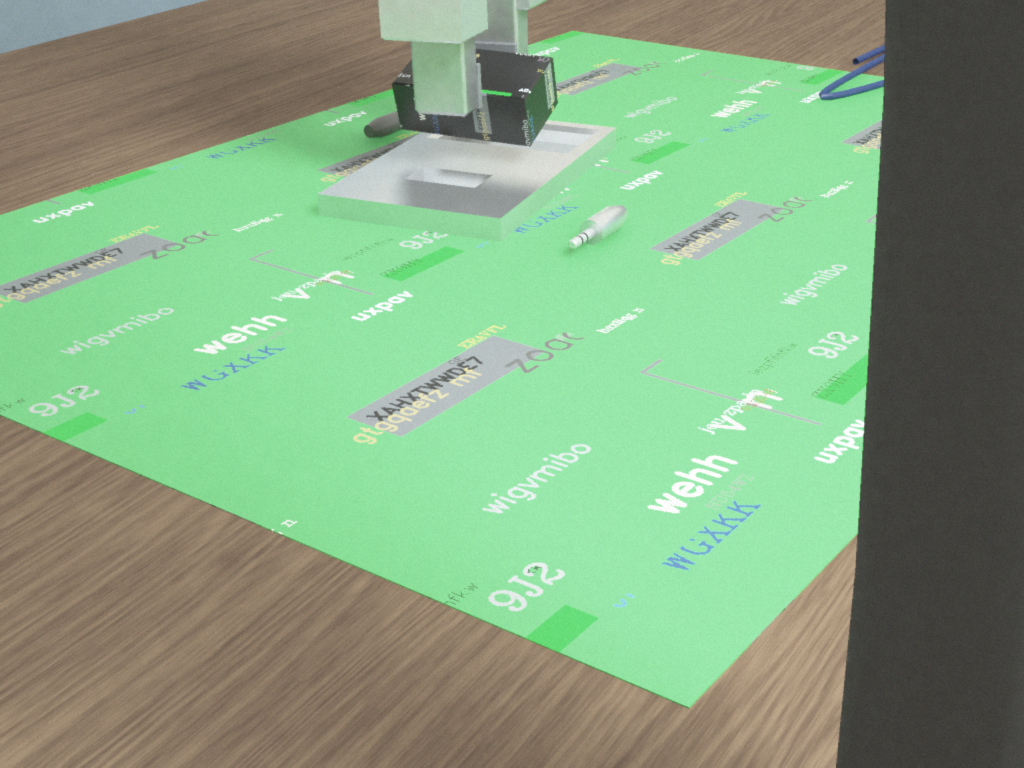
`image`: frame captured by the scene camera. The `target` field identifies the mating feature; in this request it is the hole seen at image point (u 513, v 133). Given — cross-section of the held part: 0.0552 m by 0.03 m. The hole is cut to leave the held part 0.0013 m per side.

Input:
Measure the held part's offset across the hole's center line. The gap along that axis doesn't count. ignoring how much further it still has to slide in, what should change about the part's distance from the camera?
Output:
make it farther
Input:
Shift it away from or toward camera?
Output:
Away
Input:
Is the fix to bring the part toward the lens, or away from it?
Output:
Away from the lens, 22.8 mm.
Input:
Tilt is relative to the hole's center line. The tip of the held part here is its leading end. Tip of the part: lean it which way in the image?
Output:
Left
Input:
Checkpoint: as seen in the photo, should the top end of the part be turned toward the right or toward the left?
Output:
right
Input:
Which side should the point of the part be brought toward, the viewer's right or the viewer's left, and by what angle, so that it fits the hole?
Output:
The viewer's left, 6°
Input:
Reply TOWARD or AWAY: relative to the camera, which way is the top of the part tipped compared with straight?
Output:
TOWARD
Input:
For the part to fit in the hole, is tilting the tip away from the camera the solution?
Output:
No
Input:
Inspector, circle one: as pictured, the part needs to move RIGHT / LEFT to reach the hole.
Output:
Right
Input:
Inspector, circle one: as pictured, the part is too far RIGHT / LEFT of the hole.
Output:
Left
